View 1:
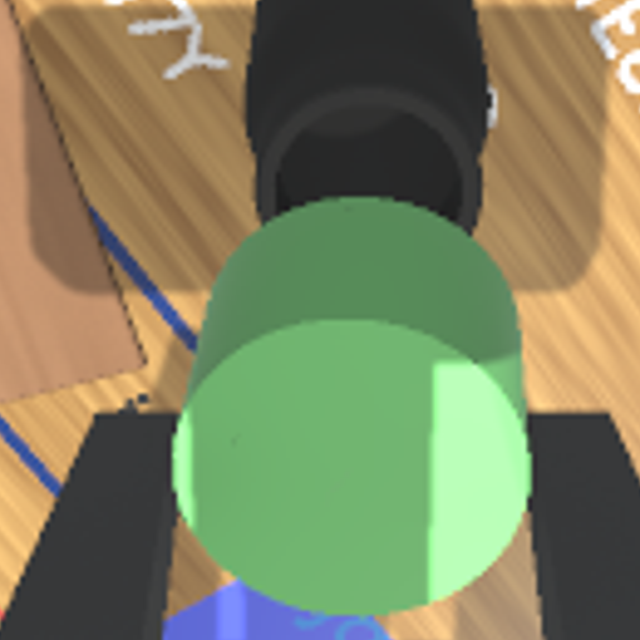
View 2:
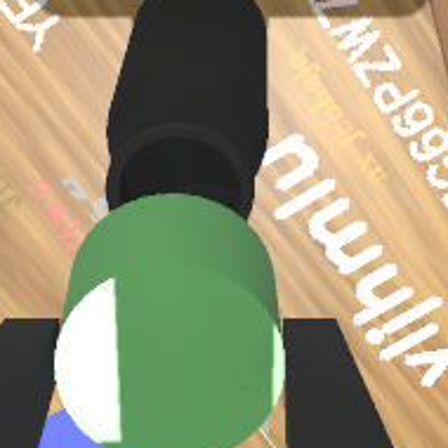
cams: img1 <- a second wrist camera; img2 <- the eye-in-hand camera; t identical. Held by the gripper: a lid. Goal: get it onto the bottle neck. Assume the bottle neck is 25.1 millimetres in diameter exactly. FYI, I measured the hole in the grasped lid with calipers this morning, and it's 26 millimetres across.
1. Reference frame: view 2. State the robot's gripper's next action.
Tilt the lid's back end 2° left and 2° away from the camera, pivoting on its leading end. Shift the lid 0.8 mm left and 0.7 mm away from the camera. Then guide it straight on.
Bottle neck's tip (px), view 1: [368, 193]
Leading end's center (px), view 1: [361, 339]
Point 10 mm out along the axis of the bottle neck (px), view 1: [369, 231]
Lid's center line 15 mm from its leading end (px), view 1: [354, 425]
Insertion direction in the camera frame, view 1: [0.00, -0.48, 0.88]
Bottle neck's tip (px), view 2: [179, 193]
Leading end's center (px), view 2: [173, 286]
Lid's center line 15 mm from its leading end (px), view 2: [171, 338]
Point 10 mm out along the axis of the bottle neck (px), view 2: [176, 219]
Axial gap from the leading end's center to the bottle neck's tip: 33.0 mm
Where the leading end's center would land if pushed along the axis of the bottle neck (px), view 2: [184, 190]
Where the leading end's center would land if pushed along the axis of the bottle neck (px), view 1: [360, 198]
